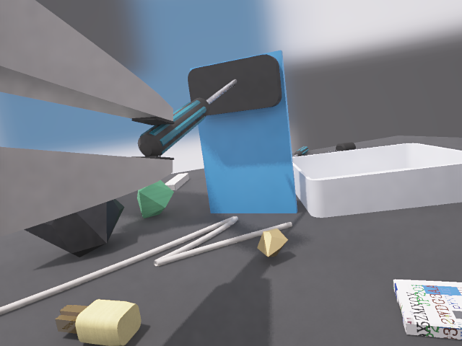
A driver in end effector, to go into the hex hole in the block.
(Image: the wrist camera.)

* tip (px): (235, 81)
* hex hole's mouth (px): (232, 84)
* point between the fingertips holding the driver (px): (162, 141)
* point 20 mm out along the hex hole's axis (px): (223, 83)
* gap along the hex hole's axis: 8 mm
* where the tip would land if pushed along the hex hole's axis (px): (239, 81)
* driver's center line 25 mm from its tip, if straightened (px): (223, 79)
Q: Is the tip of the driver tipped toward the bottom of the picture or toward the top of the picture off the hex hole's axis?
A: up
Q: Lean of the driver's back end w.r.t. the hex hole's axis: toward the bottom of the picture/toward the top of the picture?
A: down
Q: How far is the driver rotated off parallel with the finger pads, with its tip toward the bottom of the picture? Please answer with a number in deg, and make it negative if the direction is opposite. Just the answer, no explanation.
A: -29
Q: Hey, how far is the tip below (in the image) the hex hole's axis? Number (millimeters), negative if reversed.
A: -3
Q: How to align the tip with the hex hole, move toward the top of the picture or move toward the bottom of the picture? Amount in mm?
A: 3 mm down
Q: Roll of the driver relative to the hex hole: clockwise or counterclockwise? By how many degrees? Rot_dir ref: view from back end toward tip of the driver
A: Hard to tell from this view: somewhere between 30 degrees clockwise and 32 degrees counterclockwise. A closer look or another angle would help.
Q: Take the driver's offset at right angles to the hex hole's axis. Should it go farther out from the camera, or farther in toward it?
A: Farther out from the camera, 5 mm.
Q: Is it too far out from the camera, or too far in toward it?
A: Too far in toward the camera, 5 mm.
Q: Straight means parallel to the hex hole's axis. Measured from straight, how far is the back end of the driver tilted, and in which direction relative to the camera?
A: 4°, toward the camera
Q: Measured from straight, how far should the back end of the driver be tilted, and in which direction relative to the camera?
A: 4°, away from the camera
